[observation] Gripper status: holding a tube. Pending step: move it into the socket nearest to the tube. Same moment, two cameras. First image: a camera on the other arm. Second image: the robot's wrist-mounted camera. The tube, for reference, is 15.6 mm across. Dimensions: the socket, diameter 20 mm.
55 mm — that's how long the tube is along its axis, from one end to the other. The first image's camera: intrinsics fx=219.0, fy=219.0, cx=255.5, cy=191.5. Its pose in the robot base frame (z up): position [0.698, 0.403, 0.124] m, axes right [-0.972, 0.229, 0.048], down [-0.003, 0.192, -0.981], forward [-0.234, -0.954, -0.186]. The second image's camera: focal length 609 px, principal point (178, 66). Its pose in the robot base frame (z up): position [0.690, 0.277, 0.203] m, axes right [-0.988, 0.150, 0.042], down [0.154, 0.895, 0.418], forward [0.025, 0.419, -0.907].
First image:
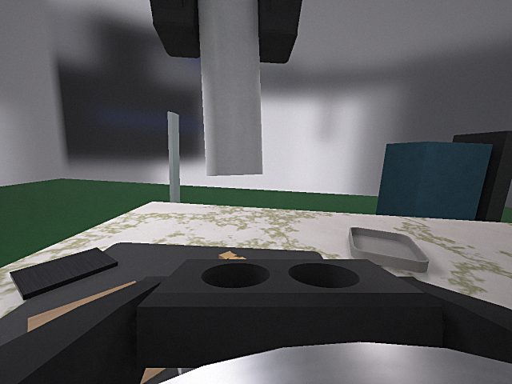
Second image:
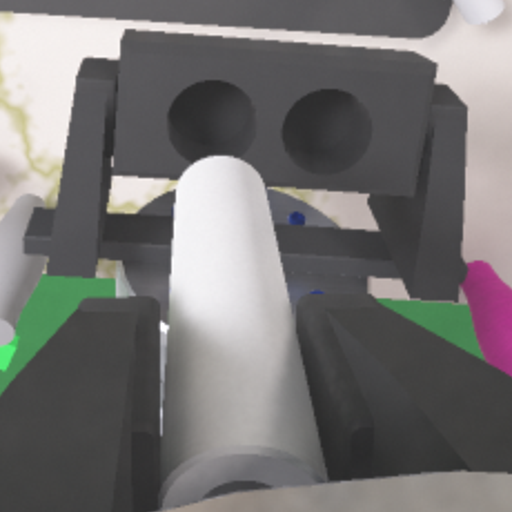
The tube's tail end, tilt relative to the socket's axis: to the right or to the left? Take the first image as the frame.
Left
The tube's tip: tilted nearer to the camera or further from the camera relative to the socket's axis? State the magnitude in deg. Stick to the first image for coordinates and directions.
Further, 5°
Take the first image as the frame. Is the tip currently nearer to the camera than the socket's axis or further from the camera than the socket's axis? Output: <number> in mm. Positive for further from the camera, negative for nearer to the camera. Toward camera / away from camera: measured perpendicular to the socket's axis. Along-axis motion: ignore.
-3.6
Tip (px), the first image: (234, 175)
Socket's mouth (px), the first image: (236, 273)
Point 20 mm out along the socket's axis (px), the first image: (236, 205)
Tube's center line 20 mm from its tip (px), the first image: (232, 101)
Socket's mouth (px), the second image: (212, 124)
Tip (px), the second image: (220, 196)
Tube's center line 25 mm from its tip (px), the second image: (227, 290)
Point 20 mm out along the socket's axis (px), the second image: (219, 158)
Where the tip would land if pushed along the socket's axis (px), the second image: (210, 139)
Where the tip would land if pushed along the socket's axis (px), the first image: (234, 278)
